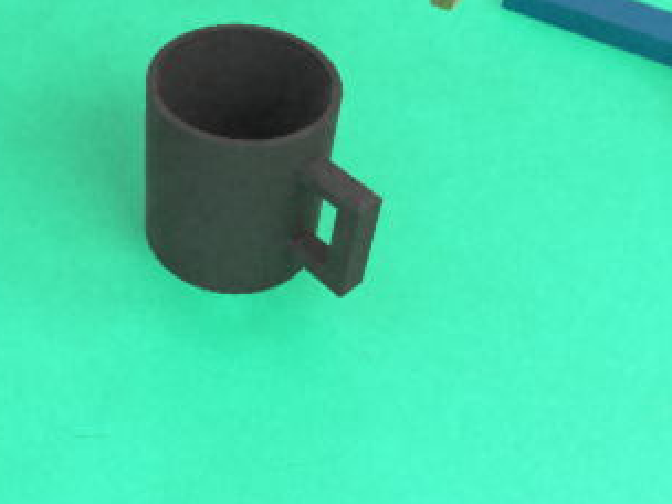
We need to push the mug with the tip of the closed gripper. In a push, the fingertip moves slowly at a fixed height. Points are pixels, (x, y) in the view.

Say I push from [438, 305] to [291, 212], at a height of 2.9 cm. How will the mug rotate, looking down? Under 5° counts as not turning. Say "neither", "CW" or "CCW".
neither
